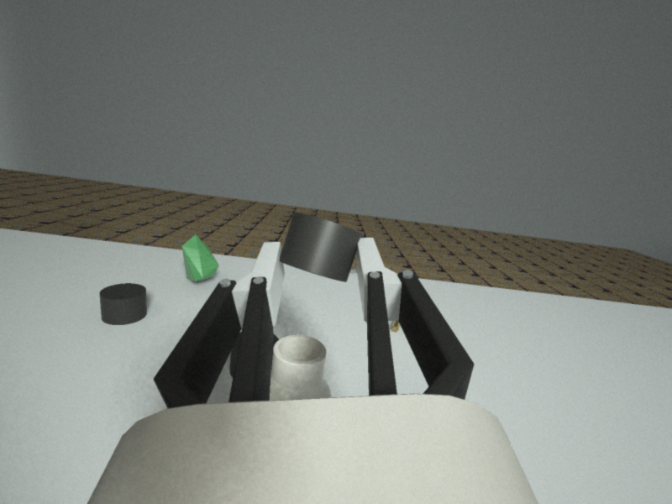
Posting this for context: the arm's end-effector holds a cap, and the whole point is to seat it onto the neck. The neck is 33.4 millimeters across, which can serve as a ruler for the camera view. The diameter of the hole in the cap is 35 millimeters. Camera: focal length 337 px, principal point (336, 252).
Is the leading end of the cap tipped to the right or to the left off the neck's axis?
Left

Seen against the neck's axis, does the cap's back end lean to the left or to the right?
Right

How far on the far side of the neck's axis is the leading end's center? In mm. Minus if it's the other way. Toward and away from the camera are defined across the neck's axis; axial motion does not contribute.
-9

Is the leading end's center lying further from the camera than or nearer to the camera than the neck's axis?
Nearer

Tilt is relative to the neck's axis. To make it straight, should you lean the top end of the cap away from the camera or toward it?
toward
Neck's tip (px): (300, 348)
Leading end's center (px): (312, 271)
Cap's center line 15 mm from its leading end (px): (320, 245)
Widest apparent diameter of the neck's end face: 51 px
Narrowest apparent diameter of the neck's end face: 29 px
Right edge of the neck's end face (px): (325, 350)
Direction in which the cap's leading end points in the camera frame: [-0.30, 0.95, -0.02]
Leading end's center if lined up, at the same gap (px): (309, 265)
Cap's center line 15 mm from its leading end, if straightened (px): (315, 245)
